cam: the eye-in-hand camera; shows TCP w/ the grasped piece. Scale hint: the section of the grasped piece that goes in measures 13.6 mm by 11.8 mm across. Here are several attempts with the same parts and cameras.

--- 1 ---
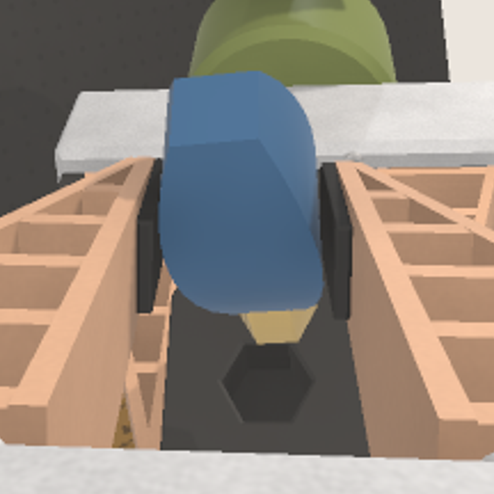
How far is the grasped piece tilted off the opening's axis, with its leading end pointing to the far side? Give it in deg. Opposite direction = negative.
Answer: 1
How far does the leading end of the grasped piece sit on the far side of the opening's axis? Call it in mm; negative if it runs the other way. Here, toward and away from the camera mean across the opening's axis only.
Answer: 6.1
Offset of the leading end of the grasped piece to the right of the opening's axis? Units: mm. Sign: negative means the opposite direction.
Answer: 3.2
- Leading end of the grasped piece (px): [277, 310]
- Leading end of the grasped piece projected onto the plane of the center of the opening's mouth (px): [281, 344]

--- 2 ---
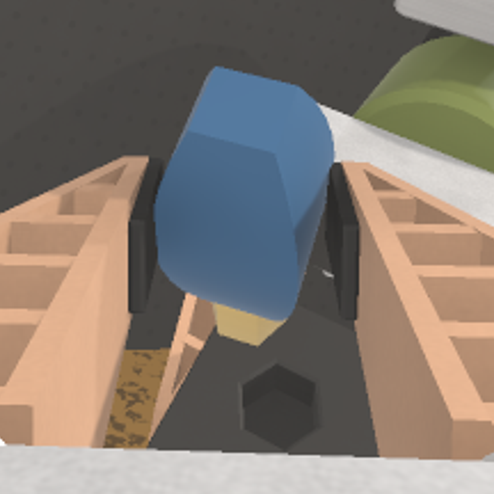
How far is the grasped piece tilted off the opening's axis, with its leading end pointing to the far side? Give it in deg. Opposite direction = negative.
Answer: 3
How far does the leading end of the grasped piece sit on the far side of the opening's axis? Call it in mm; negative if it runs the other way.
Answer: 4.8
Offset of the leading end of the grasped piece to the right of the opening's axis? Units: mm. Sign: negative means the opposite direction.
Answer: -6.4
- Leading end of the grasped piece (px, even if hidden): [248, 309]
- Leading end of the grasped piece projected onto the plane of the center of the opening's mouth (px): [246, 375]

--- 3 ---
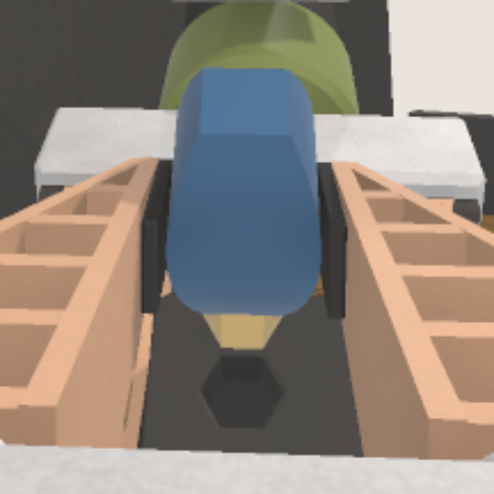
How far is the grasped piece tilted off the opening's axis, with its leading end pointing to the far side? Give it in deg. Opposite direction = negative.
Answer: 0
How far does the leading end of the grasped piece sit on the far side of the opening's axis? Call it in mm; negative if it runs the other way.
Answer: 0.0
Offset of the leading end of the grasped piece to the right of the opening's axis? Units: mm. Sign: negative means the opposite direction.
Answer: 0.0
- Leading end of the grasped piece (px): [242, 316]
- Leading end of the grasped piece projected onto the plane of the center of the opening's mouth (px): [241, 389]

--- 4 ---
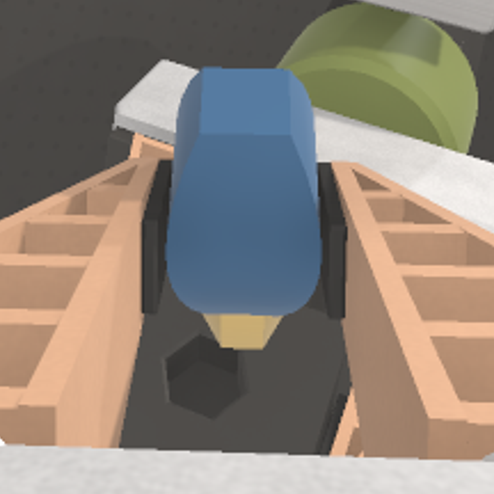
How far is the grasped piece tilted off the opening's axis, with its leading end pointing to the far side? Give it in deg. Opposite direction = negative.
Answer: 0
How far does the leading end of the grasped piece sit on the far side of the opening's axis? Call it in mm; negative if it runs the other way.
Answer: 1.7
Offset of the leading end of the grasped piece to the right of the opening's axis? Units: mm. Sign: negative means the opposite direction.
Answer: 6.1
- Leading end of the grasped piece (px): [242, 316]
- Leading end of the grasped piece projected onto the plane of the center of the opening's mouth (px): [239, 366]

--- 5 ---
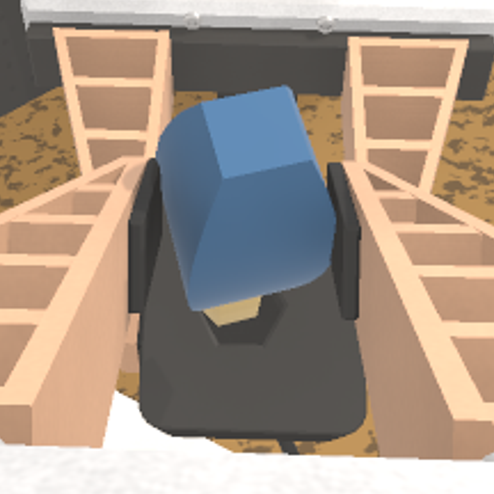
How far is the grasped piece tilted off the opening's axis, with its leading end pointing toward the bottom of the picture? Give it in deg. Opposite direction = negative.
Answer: 11
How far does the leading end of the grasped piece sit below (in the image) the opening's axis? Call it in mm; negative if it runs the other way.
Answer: -0.8
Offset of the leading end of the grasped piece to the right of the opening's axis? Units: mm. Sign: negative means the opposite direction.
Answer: -2.3
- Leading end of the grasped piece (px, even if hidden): [227, 289]
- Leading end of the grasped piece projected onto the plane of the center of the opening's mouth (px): [228, 299]

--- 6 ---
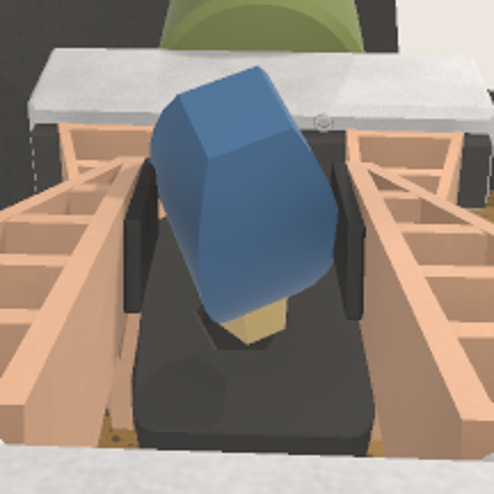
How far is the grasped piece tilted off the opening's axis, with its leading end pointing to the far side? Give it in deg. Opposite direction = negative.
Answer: 3
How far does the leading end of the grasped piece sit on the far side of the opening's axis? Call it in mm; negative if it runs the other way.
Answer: -2.9
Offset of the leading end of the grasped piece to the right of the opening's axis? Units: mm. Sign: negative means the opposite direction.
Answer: 2.0
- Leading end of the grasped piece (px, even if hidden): [252, 307]
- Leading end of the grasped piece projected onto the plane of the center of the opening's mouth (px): [252, 326]

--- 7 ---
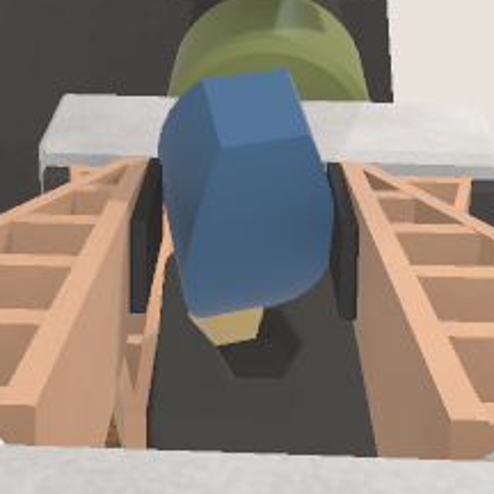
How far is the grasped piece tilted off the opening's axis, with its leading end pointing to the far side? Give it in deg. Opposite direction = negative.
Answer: 6
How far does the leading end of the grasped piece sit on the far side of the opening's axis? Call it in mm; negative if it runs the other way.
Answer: -1.5
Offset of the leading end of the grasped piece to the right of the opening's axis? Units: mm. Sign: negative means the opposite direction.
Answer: -5.4
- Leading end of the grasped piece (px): [227, 310]
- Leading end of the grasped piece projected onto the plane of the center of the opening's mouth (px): [227, 346]

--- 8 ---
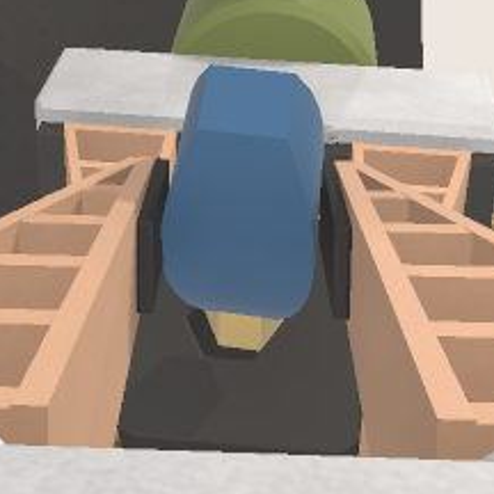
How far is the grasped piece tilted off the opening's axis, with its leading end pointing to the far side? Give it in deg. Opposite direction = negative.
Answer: 0
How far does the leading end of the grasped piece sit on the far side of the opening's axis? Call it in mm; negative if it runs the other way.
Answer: -2.9
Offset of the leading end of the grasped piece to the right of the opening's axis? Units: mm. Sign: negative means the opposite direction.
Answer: 2.3
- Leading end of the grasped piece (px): [243, 316]
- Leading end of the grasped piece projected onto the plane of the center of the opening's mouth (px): [243, 335]
